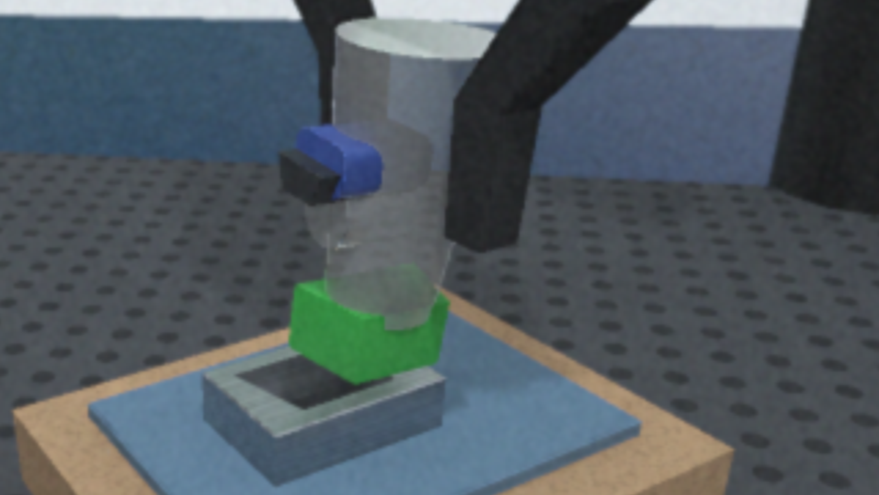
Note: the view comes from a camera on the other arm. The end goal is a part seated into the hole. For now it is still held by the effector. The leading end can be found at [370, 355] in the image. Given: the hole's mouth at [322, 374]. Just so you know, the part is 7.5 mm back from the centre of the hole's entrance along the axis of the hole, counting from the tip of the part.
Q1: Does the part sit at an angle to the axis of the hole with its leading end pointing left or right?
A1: Left
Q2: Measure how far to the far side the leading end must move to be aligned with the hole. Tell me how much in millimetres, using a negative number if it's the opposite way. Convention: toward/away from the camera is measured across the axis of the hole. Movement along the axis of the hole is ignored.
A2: +5
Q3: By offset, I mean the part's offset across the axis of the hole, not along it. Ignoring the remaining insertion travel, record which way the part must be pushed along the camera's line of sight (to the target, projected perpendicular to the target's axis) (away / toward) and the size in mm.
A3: Away, 5 mm
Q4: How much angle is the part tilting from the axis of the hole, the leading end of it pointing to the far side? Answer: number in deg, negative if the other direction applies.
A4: +0.2
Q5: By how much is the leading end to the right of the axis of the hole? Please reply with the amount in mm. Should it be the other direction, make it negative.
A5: +9
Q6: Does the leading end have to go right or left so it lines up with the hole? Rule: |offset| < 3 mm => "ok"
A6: Left
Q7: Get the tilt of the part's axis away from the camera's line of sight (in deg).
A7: 61.3
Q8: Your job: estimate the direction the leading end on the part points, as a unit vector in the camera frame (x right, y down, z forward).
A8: [-0.08, 0.87, 0.48]
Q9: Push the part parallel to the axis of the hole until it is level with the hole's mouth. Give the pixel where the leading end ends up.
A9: [369, 390]
